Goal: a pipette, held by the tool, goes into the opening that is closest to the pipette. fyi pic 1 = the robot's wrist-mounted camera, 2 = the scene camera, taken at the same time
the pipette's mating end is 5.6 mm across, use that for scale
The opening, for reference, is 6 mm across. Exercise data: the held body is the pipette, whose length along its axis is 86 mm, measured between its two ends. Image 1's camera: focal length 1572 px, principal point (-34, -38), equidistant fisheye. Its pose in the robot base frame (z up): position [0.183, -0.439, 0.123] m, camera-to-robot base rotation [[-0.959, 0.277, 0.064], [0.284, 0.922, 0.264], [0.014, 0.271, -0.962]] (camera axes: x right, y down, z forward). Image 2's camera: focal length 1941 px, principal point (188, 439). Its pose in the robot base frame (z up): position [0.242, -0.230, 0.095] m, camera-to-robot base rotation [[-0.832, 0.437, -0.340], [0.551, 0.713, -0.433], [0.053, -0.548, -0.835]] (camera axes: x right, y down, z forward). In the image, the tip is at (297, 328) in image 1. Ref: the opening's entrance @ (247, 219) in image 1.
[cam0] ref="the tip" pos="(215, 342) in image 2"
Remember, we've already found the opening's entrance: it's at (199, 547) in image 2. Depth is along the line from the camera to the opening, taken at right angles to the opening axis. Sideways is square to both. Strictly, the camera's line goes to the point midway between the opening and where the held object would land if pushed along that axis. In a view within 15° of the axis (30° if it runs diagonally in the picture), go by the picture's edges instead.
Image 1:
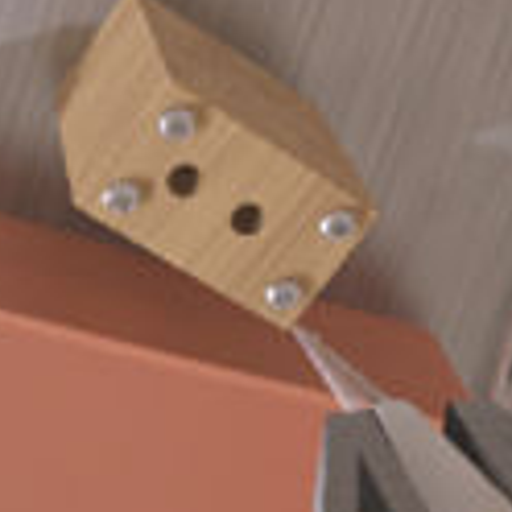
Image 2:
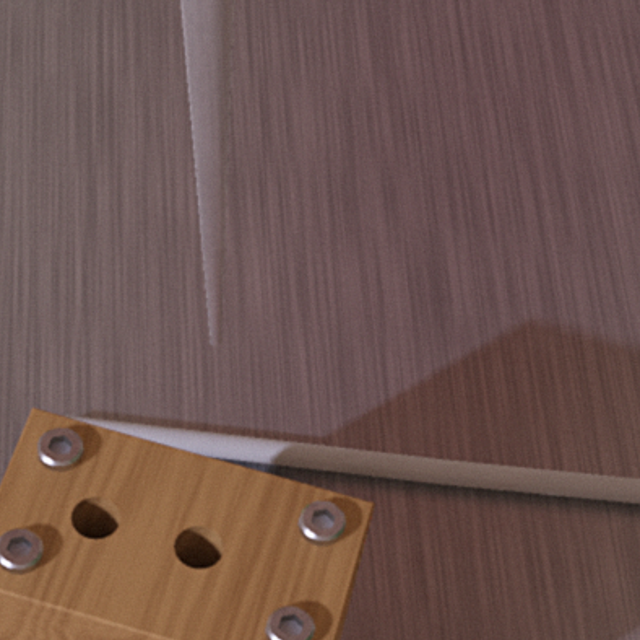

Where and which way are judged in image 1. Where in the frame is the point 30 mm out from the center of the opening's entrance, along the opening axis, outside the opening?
(283, 305)

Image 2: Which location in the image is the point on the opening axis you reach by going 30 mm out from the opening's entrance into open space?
(215, 407)

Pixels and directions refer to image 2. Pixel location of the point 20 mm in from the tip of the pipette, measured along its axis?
(212, 183)

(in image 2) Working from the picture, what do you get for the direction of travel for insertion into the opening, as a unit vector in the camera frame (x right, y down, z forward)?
[-0.05, 0.55, 0.83]

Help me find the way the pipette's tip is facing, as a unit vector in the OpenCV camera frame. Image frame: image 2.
[0.03, 0.74, 0.67]

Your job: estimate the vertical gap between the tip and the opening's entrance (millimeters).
39.7

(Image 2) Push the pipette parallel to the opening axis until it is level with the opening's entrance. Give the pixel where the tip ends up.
(194, 537)

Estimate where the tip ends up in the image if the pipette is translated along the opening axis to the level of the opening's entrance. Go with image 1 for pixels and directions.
(247, 211)

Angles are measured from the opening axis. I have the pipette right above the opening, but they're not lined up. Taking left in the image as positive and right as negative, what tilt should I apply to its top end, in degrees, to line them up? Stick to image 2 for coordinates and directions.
-6.0°

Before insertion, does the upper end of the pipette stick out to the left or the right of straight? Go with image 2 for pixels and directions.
left

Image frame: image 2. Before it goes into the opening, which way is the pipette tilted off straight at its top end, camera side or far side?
Far side

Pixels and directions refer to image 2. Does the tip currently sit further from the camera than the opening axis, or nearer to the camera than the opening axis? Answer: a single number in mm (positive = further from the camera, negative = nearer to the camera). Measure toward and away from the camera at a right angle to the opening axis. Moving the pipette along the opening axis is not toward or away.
1.3

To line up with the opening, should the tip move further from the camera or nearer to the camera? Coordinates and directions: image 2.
Nearer

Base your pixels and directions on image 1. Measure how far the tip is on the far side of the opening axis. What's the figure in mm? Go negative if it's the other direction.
-1.4

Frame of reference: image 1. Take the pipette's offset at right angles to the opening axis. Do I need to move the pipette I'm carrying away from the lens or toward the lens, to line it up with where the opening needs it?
I need to move it away from the lens.
